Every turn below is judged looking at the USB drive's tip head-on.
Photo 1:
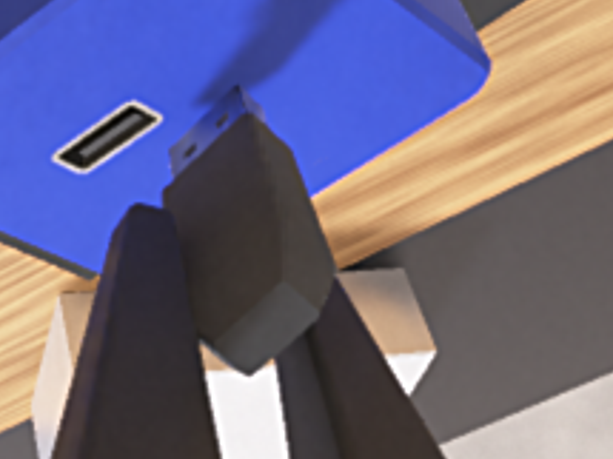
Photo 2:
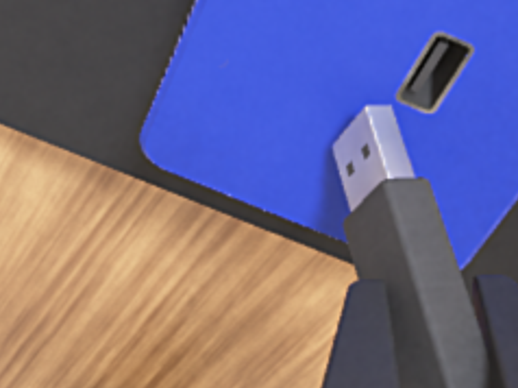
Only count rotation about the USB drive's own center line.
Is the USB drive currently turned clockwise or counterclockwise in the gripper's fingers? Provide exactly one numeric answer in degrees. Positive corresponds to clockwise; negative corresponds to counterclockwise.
-23.4

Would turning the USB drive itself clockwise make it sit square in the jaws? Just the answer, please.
yes
